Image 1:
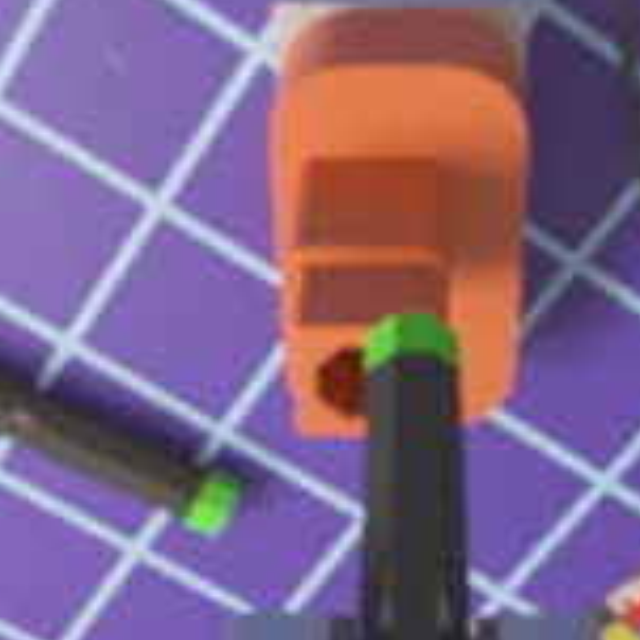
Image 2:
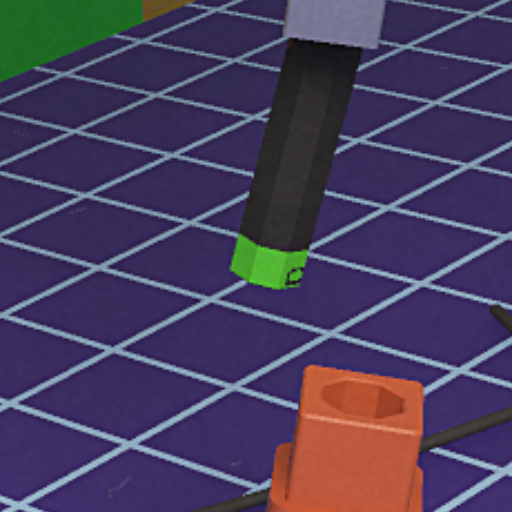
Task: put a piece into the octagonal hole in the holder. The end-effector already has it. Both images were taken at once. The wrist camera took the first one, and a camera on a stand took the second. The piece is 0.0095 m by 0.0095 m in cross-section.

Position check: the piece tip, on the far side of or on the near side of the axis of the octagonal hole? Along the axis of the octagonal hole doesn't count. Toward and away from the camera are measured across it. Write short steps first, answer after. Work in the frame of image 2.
Image 2: leading end at (264, 273), octagonal hole at (362, 397)
Image 1: leading end at (414, 347), octagonal hole at (363, 383)
Let g be the gap along the axis, d the offset away from image 2's camera, and s the offset to the right in image 2
s ≈ -15.6 mm
In image 2 it looks 14.2 mm out along the axis: 0.9 g + 0.43 d + 0.01 s = 14.2
In image 1 it looks 5.0 mm across the axis (right is positive): 1.0 d + 0.03 s = 5.0
Solving: g = 13.3 mm, d = 5.5 mm
=> Far side
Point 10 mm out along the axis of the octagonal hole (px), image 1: (361, 439)
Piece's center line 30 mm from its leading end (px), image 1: (414, 577)
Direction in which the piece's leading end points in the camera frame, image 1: [0.00, -0.69, 0.72]
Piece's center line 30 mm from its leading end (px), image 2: (318, 70)
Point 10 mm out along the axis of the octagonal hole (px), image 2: (374, 331)
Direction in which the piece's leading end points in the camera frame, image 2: [-0.16, 0.89, 0.43]
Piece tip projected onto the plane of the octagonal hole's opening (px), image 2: (251, 361)
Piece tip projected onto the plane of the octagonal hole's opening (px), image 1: (414, 274)
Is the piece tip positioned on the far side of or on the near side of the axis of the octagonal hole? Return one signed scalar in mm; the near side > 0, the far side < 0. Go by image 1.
15.7
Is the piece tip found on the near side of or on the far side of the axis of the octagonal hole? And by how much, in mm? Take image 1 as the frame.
Near side, 15.7 mm
